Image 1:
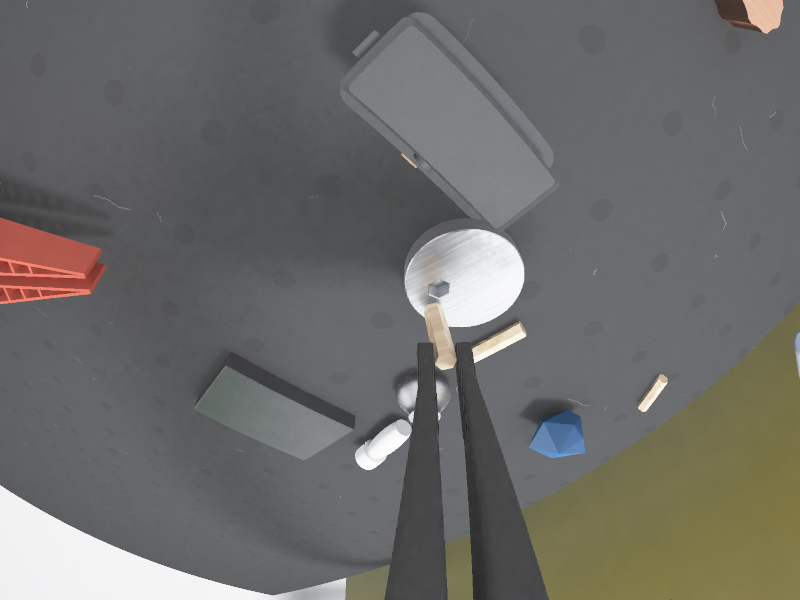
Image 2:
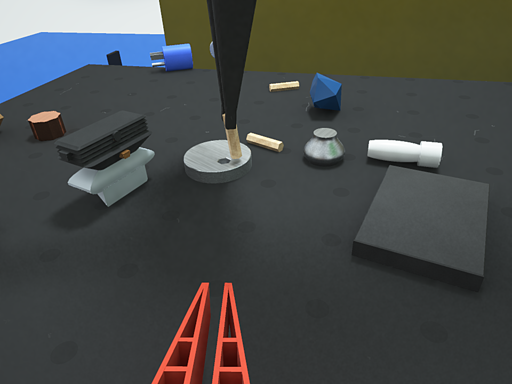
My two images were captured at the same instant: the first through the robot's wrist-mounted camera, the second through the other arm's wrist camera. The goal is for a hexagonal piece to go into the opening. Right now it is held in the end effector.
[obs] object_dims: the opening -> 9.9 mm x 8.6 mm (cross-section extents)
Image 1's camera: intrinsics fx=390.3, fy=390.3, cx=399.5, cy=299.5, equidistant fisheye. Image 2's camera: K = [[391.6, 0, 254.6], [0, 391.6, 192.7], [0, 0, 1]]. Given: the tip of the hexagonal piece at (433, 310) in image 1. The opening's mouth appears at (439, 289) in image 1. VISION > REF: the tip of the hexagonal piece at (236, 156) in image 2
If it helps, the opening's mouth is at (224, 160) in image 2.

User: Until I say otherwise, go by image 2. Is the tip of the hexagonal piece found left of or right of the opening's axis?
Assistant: right

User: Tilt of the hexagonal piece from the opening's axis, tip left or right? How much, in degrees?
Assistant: 6 degrees right

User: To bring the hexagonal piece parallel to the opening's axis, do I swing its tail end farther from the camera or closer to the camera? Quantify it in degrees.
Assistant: 3 degrees closer

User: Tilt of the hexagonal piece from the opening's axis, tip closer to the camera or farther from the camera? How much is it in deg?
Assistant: 3 degrees closer

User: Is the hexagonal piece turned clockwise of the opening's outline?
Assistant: Yes.

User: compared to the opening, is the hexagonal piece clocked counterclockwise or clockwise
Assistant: clockwise
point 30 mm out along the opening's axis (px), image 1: (445, 339)
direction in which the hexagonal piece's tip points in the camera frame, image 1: [-0.08, -0.56, 0.83]
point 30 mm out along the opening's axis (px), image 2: (220, 122)
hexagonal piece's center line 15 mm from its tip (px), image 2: (232, 137)
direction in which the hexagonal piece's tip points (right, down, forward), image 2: [0.15, 0.85, 0.50]
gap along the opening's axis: 3.0 mm
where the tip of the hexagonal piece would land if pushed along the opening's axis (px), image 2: (236, 160)
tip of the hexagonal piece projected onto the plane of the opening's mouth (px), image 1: (432, 305)

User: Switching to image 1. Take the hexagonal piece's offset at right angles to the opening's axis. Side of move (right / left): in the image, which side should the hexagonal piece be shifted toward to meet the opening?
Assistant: Right

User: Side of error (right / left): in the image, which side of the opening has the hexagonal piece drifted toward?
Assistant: Left
